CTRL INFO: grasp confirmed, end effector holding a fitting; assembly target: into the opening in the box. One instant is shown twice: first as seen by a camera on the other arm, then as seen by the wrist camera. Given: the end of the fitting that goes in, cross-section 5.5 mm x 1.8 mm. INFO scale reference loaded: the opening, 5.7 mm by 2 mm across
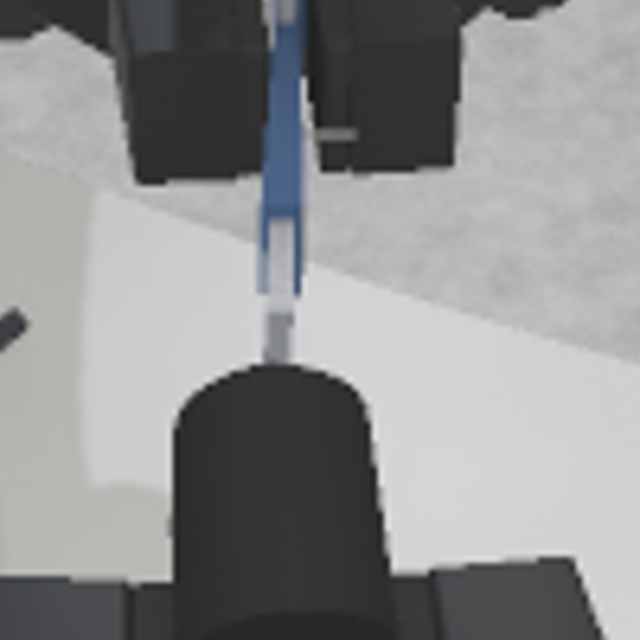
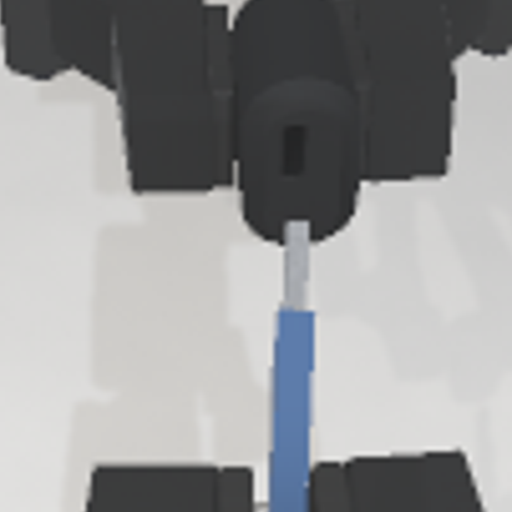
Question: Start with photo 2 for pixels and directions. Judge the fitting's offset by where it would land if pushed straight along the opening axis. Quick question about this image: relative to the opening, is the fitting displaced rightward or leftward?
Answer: It's displaced leftward.
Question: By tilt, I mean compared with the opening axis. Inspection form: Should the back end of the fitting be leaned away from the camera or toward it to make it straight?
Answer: The back end should be leaned 8.6° toward the camera.
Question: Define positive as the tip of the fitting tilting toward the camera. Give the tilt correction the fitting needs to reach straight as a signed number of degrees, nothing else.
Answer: -8.6
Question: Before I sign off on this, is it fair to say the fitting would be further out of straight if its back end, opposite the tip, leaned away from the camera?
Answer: Yes
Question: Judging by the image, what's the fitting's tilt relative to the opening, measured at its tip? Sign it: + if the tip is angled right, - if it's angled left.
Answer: 6.8°
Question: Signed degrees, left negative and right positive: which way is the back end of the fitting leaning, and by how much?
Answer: -6.8°
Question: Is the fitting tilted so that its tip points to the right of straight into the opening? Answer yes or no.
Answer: yes
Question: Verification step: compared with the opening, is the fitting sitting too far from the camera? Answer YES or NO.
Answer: YES
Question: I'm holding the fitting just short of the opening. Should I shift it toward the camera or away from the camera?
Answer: I should shift it toward the camera.
